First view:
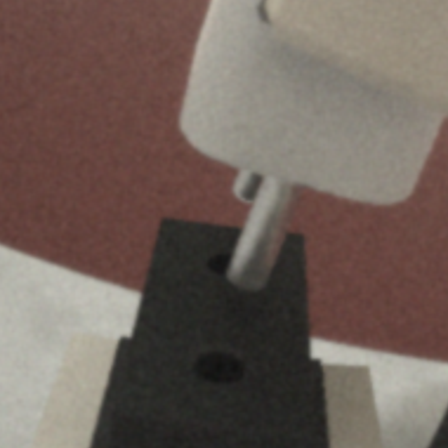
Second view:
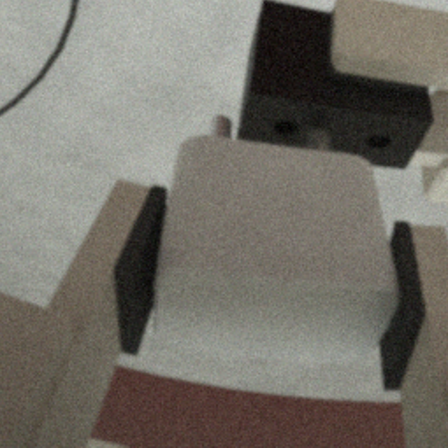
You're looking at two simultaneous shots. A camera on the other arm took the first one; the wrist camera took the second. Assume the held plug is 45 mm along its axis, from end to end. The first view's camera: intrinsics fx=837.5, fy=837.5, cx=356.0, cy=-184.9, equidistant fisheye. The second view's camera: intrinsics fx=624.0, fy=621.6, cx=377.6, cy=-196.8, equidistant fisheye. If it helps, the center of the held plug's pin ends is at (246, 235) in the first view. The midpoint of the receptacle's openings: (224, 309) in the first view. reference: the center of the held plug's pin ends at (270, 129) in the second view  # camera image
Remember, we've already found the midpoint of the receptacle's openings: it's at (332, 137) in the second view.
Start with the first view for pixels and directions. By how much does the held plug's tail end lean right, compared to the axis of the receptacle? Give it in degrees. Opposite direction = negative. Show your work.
Tip at (246, 235)
20 mm back along its center line: (300, 92)
If it were straight, that would be at (263, 82)
The difference has a component of 37.4 px right
At about 9.11 px/mm, that's 37.4 / 9.11 = 4.1 mm
Its tail end leans asin(4.1 / 20) = 12° that way, so its tip points left
Answer: +12

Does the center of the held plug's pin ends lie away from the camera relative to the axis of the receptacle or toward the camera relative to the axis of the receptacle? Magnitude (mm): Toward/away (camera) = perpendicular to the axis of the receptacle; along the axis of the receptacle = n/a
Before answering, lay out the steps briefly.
The first view: tip at (246, 235), receptacle at (224, 309)
The second view: tip at (270, 129), receptacle at (332, 137)
Let g be the gap along the axis, d the offset away from the first view's camera, and s the offset to the right in the first view
s ≈ 1.5 mm
In the first view it looks 9.3 mm out along the axis: 0.8 g + 0.59 d - 0.01 s = 9.3
In the second view it looks -12.1 mm across the axis (right is positive): -0.97 d + 0.25 s = -12.1
Solving: g = 2.2 mm, d = 12.9 mm
Answer: 12.9 mm away

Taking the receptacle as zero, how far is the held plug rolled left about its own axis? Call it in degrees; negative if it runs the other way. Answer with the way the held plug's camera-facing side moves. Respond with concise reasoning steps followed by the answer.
Across its tip, its midline runs from (229, 230) to (263, 239)
Matched to the receptacle, that would run from (229, 230) to (263, 240)
So it's rolled about 2° right
Answer: -2

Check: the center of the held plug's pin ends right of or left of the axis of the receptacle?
right
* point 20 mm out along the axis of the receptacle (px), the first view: (241, 146)
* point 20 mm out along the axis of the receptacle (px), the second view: (333, 220)
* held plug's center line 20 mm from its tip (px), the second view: (270, 202)
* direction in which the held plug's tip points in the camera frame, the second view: [-0.14, -0.20, 0.97]
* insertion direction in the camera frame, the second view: [-0.05, -0.38, 0.92]
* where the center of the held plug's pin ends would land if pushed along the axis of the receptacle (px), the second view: (270, 121)
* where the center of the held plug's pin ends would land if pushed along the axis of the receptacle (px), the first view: (244, 249)

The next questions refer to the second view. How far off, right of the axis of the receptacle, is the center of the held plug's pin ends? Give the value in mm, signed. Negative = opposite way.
-12.3

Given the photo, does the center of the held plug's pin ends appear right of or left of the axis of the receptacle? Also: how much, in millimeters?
12.3 mm left

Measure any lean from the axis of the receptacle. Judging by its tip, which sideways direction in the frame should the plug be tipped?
Right

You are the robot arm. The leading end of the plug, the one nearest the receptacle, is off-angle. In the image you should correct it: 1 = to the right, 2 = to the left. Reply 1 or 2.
1
